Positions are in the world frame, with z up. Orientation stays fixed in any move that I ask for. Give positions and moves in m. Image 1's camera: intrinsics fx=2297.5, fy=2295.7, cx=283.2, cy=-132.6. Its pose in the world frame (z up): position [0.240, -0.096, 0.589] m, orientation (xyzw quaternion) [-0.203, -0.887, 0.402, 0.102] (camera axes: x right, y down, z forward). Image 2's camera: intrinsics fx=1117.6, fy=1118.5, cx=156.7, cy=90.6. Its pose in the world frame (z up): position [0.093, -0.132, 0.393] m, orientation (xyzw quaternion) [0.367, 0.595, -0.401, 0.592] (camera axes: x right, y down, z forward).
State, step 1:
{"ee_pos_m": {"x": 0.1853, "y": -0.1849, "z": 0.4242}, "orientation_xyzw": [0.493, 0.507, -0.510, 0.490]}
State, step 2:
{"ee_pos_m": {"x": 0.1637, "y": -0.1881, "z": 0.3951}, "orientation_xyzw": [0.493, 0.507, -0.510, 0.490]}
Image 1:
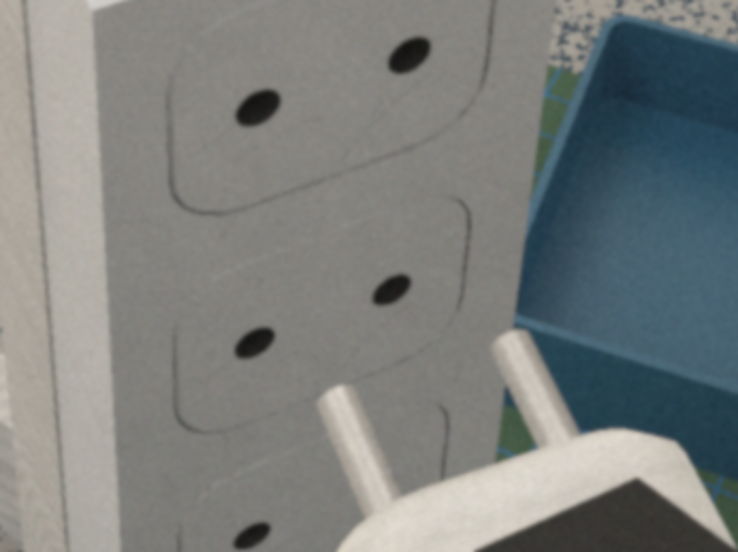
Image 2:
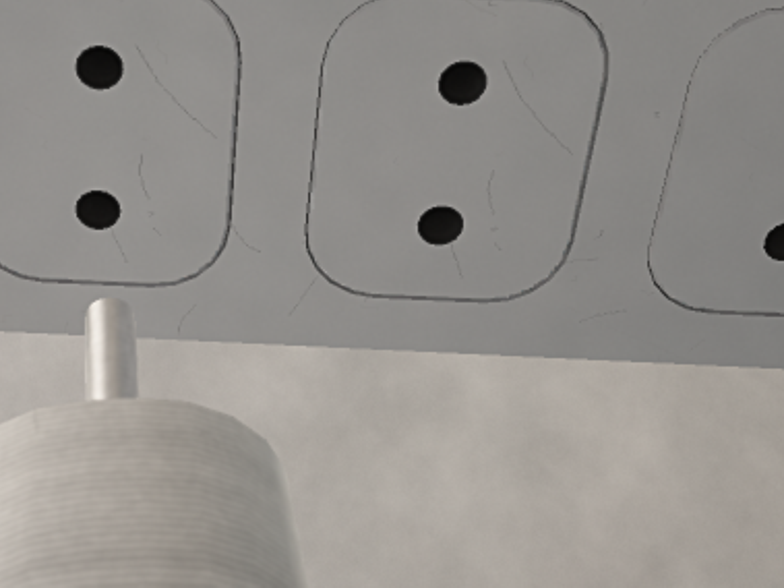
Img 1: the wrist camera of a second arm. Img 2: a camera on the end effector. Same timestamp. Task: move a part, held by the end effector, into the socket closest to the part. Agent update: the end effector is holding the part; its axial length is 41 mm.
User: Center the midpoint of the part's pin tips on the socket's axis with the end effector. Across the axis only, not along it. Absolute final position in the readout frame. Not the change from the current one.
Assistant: {"x": 0.1556, "y": -0.1881, "z": 0.3995}
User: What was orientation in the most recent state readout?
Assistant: [0.493, 0.507, -0.510, 0.490]
